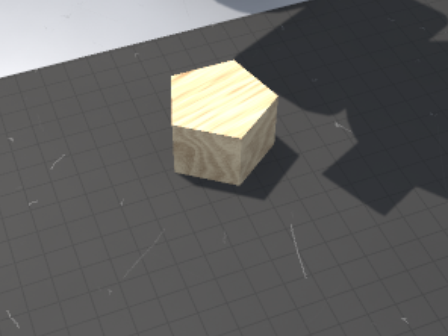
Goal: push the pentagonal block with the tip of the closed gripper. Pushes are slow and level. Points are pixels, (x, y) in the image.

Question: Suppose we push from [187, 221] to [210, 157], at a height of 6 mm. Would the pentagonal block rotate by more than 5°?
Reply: No.

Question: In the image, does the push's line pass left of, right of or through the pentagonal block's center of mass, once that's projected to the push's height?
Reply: Through it

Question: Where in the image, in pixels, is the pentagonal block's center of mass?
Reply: [219, 122]
